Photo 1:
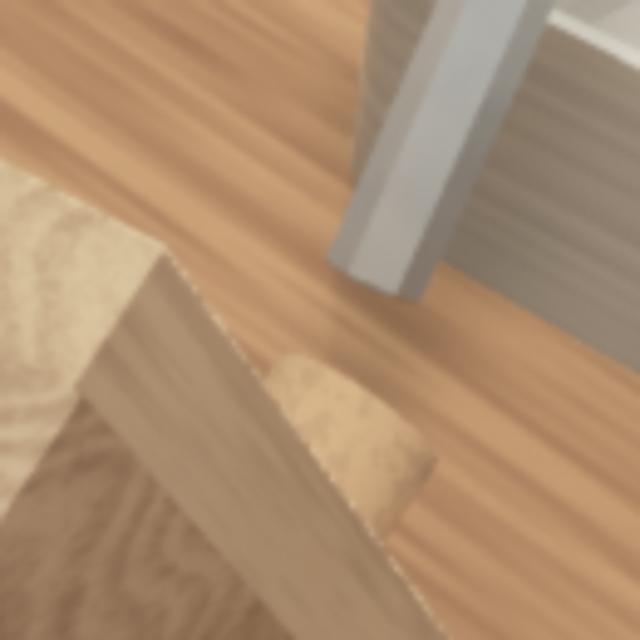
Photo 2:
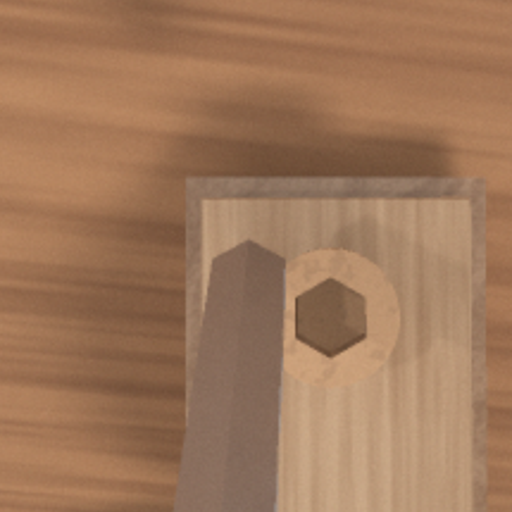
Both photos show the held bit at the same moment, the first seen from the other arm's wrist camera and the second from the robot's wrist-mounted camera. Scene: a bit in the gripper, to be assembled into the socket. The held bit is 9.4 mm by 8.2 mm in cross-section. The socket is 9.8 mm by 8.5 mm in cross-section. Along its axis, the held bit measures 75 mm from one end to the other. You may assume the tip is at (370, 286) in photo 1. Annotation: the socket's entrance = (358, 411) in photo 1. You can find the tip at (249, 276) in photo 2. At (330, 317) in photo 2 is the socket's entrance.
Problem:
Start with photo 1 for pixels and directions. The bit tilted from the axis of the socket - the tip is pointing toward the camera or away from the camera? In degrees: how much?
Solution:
Away, 20°
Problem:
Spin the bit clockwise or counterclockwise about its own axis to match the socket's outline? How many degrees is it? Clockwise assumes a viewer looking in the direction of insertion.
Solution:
Counterclockwise, 1°
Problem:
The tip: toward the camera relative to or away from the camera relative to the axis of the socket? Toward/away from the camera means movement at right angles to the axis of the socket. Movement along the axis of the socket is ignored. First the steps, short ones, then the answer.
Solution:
Tip at (370, 286), socket at (358, 411)
Gap along the axis ≈ 11.6 mm
Pushed straight in, it lands at (297, 395)
Its miss has a component of 22.0 px away from the camera
Scale that way ≈ 2.41 px/mm
Offset = 22.0 / 2.41 = 9.1 mm
So: Away
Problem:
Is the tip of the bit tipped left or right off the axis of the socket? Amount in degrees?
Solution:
Right, 10°
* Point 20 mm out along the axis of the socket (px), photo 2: (330, 327)
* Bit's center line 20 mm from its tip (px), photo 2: (241, 356)
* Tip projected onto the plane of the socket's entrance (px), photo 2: (254, 273)
